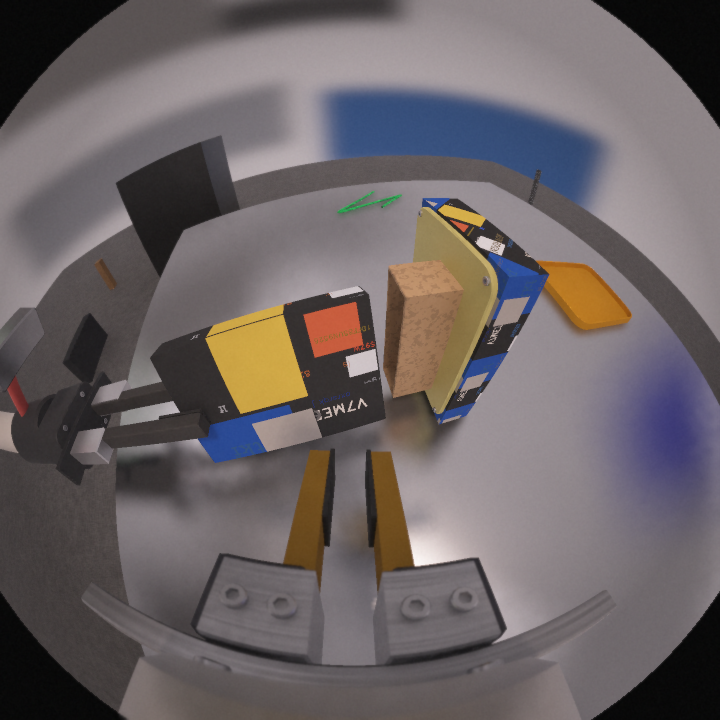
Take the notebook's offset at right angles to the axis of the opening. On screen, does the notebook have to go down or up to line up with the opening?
Up

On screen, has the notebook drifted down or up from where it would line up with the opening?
Down

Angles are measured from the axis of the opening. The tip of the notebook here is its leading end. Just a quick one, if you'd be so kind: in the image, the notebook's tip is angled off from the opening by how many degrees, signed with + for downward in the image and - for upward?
-3.5°

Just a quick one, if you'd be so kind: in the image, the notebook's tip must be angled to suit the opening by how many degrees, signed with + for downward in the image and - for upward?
+3.5°

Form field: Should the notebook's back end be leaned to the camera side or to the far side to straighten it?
The back end should be leaned 2.4° to the far side.

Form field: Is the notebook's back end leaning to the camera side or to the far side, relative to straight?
The back end leans 2.4° to the camera side.
